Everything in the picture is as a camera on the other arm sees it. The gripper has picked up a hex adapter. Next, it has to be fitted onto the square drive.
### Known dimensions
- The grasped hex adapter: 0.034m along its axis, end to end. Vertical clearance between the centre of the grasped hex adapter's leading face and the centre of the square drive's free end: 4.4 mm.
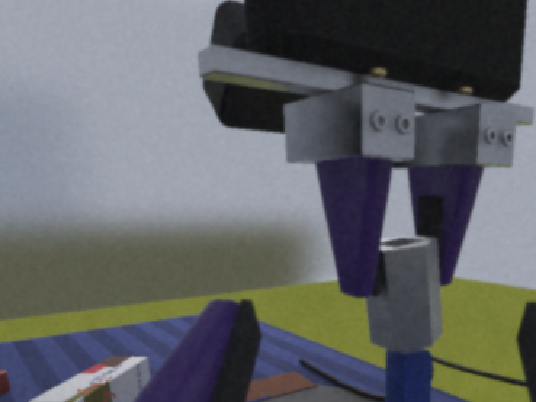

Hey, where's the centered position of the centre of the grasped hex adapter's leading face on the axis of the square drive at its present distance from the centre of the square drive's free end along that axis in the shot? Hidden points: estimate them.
(409, 336)

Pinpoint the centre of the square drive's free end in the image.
(408, 348)

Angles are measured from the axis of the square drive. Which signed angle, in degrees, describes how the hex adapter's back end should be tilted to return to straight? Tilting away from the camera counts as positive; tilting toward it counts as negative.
+5°

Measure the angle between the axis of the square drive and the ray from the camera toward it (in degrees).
73°

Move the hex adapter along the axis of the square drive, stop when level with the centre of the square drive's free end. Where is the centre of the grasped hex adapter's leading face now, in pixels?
(406, 350)

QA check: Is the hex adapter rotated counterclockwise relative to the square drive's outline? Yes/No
Yes

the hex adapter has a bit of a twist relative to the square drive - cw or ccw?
ccw

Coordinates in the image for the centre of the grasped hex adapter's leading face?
(407, 338)
